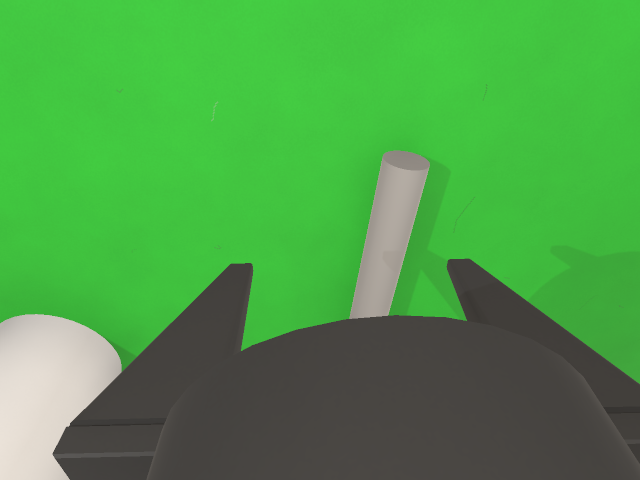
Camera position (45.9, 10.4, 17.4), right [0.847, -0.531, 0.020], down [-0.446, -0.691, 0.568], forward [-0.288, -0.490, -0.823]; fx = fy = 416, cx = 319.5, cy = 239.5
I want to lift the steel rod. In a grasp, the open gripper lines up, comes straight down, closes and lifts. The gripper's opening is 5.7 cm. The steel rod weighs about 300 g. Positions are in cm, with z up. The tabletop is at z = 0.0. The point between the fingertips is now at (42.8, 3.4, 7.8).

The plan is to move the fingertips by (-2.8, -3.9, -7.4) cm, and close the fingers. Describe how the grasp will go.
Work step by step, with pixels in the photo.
Open fingertips: (272, 249) and (385, 247)
Their height above the table: 0.3 cm
Way in: a finger hits the steel rod at (390, 266).
Answer: A finger hits the steel rod on the way in.

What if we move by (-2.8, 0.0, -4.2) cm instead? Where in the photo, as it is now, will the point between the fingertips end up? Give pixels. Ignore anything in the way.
(281, 230)

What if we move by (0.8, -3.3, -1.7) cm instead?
(410, 287)

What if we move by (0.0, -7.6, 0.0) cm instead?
(448, 396)

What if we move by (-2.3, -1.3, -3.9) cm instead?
(309, 250)

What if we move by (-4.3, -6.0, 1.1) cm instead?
(332, 439)

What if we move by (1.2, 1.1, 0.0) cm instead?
(369, 220)

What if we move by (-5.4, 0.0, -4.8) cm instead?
(230, 250)

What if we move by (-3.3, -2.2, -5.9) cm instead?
(300, 248)
